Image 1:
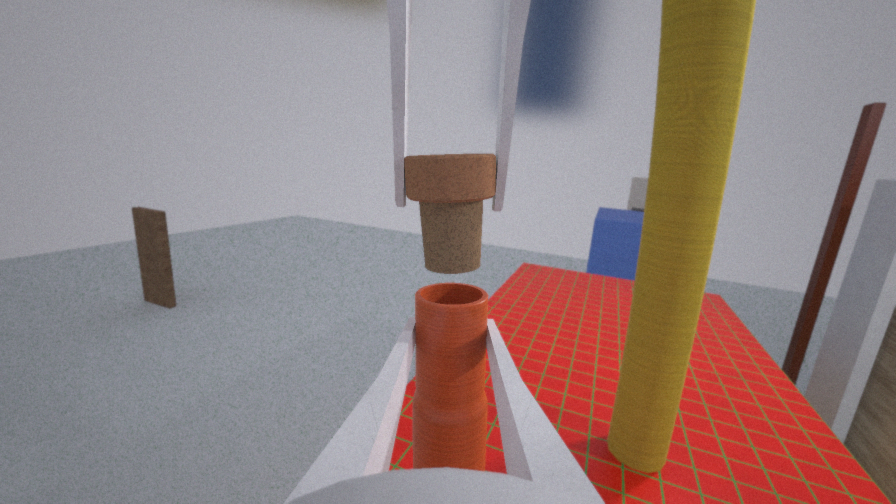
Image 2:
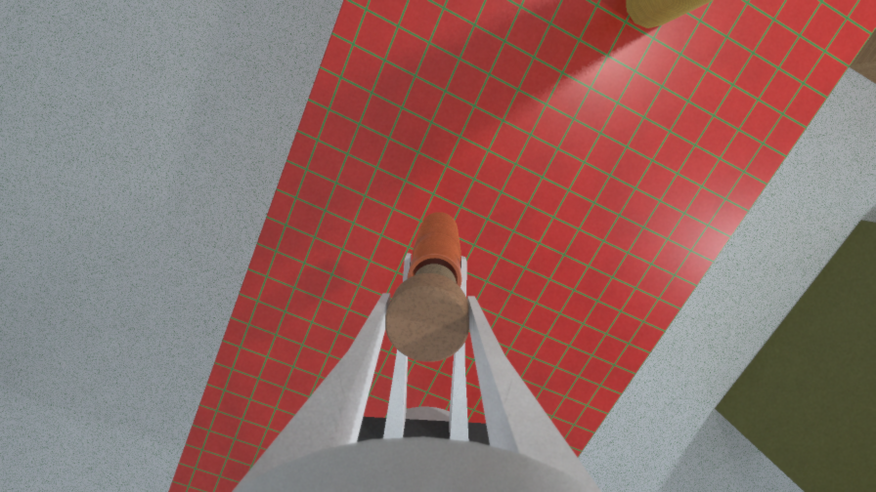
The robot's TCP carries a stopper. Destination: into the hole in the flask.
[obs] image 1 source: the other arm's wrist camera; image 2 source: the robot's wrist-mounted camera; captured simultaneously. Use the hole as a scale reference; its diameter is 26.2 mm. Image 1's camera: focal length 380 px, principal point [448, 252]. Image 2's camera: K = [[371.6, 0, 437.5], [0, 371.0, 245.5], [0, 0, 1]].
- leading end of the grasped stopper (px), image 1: [452, 265]
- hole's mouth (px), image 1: [451, 293]
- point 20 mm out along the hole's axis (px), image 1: [452, 246]
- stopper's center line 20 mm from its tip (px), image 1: [451, 217]
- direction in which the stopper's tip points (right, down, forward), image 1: [0.03, 0.96, 0.26]
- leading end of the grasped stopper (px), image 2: [434, 284]
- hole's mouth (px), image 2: [434, 280]
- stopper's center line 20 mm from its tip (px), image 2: [431, 300]
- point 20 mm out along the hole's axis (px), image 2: [433, 293]
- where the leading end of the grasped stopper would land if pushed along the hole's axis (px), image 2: [435, 277]
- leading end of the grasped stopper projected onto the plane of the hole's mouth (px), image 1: [452, 291]

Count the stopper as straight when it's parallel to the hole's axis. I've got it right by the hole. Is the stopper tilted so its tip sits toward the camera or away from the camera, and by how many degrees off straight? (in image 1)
Tip away from the camera, 2°

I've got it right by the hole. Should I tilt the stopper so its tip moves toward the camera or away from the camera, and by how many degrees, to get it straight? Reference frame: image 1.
Tip toward the camera, 2°

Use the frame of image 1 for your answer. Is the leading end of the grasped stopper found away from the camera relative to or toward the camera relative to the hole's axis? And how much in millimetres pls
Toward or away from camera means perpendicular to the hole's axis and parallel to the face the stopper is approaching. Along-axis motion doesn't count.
2 mm away

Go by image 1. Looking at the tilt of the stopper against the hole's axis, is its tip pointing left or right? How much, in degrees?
2° right

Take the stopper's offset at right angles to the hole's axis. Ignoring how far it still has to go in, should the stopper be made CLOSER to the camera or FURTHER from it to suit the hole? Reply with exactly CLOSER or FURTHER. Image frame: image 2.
FURTHER
